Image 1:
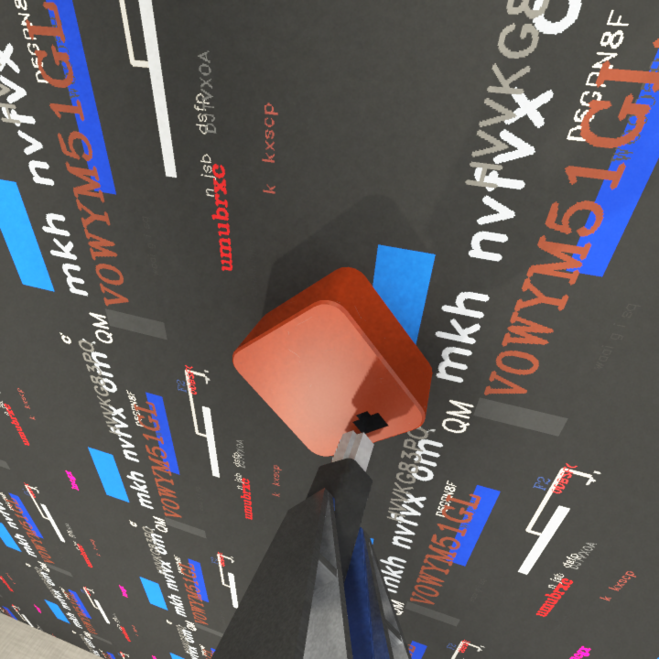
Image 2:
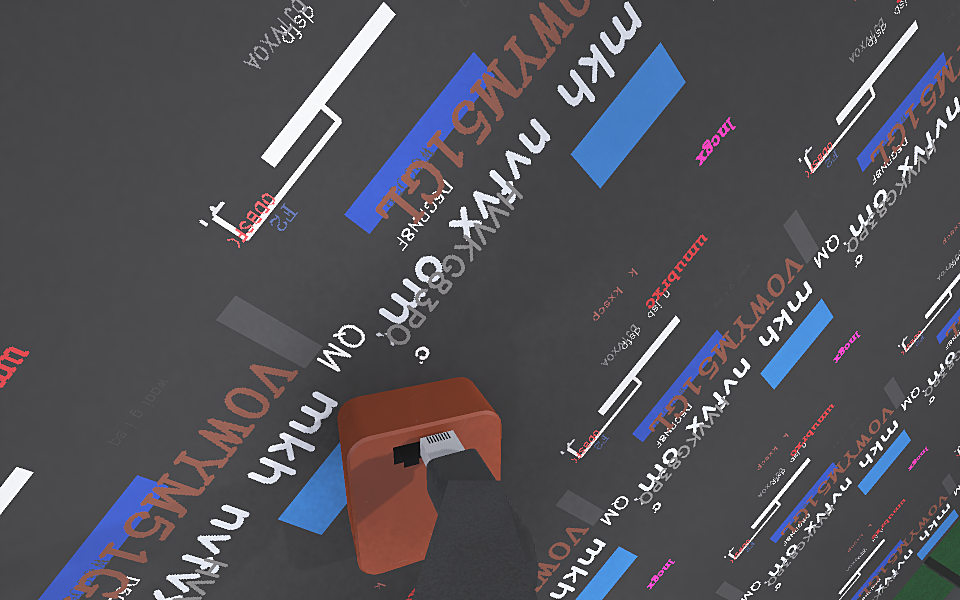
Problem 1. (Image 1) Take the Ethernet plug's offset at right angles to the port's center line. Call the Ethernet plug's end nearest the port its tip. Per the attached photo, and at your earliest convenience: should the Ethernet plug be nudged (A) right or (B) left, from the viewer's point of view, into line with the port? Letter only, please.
A
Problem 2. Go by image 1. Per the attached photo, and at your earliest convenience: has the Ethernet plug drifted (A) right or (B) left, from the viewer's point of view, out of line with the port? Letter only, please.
B
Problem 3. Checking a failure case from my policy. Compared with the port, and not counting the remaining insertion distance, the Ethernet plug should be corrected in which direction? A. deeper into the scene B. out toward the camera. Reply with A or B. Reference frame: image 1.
B
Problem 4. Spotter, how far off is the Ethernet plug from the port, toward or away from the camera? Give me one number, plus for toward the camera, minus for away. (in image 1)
-9 mm
